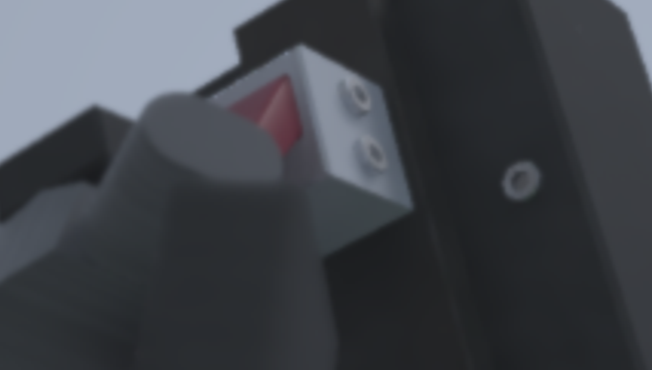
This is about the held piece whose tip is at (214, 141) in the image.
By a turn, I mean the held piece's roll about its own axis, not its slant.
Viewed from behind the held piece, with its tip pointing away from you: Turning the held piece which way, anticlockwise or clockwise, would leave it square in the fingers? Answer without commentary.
Clockwise

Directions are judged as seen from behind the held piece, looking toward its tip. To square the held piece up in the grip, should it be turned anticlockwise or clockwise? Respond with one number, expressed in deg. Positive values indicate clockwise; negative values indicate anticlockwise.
29
